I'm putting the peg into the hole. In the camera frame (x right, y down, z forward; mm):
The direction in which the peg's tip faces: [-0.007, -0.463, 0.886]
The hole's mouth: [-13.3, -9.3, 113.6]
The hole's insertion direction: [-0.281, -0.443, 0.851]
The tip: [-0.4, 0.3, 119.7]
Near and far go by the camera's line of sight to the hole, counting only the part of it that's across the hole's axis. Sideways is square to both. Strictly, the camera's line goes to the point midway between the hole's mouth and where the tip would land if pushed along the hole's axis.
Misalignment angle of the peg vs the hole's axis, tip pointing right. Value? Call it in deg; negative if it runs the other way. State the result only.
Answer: 14
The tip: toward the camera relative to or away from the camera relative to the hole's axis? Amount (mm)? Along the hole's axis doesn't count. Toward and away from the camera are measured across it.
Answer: Away, 16 mm
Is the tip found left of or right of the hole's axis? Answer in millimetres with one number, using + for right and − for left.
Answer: 7
